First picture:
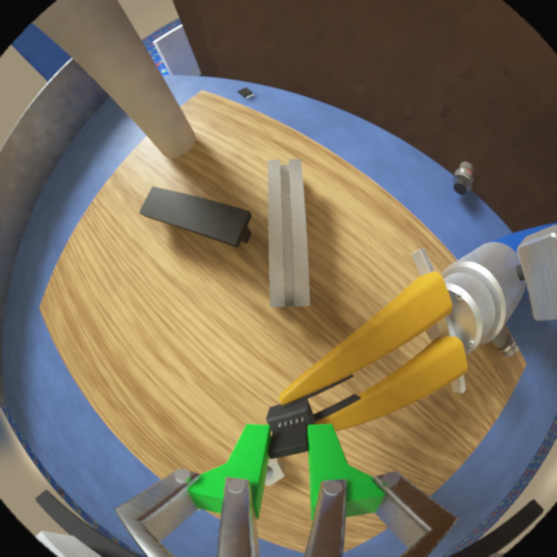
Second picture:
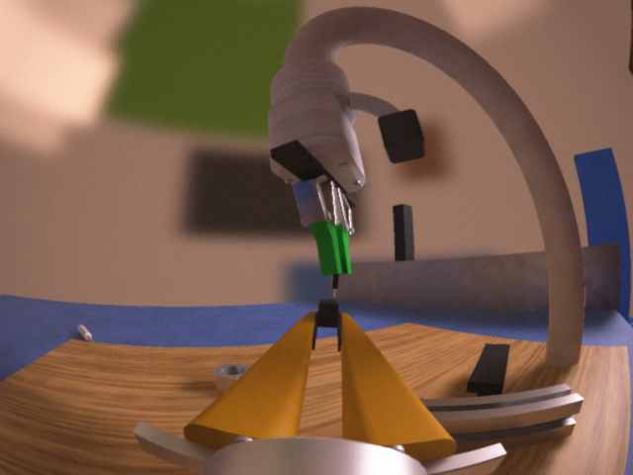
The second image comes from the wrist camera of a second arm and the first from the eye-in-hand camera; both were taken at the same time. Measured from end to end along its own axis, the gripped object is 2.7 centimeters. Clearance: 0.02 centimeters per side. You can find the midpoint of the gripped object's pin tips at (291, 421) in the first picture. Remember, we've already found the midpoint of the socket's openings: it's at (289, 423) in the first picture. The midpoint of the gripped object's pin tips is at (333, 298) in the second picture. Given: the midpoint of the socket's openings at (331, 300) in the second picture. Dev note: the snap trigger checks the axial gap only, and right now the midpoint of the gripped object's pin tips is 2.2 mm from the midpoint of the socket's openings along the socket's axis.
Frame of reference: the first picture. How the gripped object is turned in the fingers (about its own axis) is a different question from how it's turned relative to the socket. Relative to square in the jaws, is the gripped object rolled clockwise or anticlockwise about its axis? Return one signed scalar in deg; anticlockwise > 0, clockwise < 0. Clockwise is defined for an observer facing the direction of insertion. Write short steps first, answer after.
Across its tip, its midline runs from (279, 424) to (303, 418)
Square in the fingers, that would run from (278, 421) to (304, 421)
So it's rolled about 17° anticlockwise
So: 17

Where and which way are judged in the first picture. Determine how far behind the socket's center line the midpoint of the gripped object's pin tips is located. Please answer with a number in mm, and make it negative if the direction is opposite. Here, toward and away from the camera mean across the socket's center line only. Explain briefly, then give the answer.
The first picture: tip at (291, 421), socket at (289, 423)
The second picture: tip at (333, 298), socket at (331, 300)
Let g be the gap along the axis, d the offset away from the first picture's camera, and s the offset to the right in the first picture
s ≈ 0.7 mm
In the first picture it looks -0.9 mm out along the axis: 0.47 g + 0.88 d - 0.01 s = -0.9
In the second picture it looks 2.0 mm out along the axis: 0.99 g + 0.04 d - 0.11 s = 2.0
Solving: g = 2.2 mm, d = -2.2 mm
So: -2.2
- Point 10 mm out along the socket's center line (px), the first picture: (288, 433)
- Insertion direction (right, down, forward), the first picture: [0.08, 0.16, 0.98]
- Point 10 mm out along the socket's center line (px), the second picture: (331, 286)
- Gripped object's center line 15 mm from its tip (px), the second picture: (336, 275)
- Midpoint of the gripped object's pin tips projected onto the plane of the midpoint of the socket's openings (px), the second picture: (333, 301)
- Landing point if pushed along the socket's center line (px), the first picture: (291, 419)
